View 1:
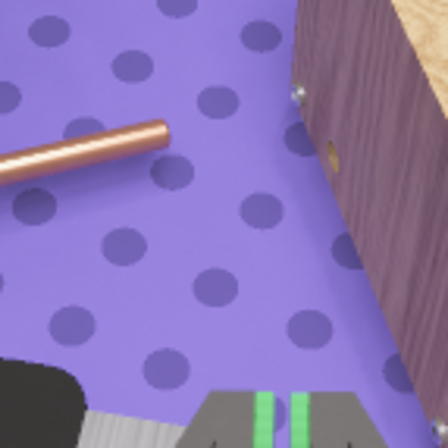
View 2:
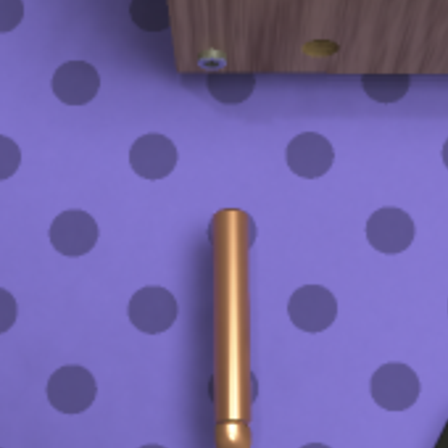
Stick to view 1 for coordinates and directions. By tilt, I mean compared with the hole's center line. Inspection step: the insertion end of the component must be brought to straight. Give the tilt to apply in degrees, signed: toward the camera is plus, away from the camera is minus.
2.1°
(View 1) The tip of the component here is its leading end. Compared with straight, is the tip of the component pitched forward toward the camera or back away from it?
The tip is pitched back away from the camera.
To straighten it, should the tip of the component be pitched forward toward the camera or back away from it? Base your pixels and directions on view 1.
The tip should be pitched forward toward the camera.
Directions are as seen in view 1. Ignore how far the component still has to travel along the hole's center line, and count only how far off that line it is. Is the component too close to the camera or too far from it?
Too far
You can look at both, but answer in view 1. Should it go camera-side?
Yes.
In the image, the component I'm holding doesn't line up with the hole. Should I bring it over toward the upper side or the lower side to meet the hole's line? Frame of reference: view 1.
lower
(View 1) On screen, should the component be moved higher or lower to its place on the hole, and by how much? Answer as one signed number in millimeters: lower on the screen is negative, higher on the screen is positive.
-10.2 mm
